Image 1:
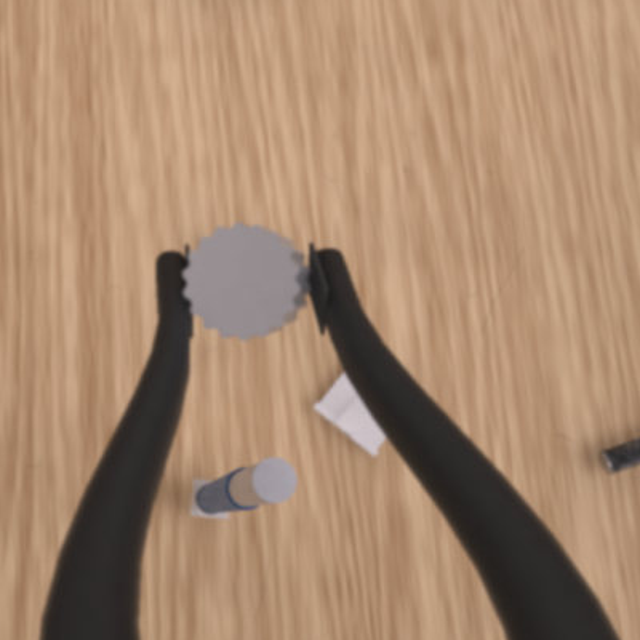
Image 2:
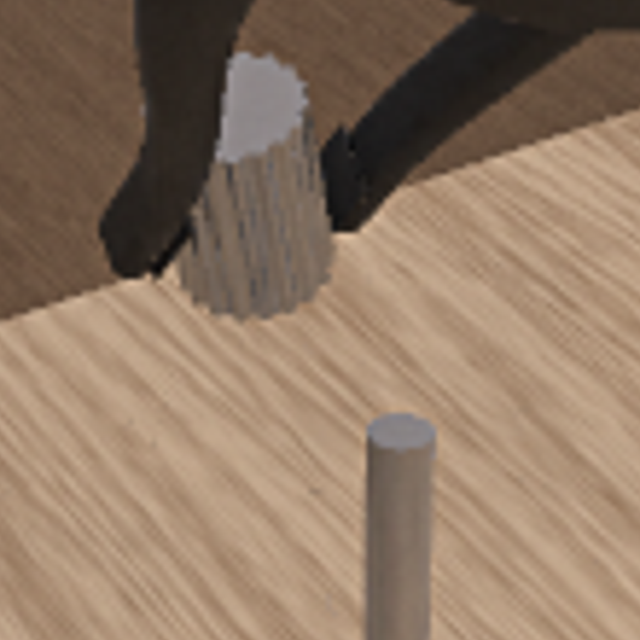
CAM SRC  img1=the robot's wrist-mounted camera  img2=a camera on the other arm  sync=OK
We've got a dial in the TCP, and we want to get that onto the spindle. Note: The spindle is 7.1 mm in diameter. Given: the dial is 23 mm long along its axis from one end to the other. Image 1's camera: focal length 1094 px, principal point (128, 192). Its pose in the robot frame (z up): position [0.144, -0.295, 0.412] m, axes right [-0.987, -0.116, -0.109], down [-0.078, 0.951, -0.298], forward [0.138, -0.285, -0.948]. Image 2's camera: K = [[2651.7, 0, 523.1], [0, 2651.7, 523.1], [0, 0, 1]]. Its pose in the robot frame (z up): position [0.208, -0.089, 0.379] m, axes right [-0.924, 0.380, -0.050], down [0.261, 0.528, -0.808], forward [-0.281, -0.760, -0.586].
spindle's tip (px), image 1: (274, 480)
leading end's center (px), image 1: (260, 281)
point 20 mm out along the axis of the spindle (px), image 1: (291, 475)
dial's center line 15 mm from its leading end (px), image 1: (248, 281)
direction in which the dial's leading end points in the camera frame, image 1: [0.24, 0.08, 0.97]
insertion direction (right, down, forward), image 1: [0.01, 0.29, 0.96]
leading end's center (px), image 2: (257, 265)
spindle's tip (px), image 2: (400, 431)
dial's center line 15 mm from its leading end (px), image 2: (237, 163)
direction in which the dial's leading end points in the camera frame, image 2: [0.06, 0.63, 0.77]
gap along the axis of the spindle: 3.9 mm
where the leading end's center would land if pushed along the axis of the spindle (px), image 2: (257, 296)
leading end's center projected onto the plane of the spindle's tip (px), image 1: (257, 286)
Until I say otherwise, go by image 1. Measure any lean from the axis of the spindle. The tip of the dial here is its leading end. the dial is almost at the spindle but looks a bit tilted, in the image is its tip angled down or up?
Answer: its tip is angled up.
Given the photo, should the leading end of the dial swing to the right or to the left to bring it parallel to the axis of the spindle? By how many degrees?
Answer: 14 degrees left
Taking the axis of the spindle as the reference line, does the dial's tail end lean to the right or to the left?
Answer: left
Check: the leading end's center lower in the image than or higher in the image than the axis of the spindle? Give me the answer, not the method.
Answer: higher
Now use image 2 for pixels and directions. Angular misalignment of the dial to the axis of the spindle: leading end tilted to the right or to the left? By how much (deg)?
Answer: 7 degrees right
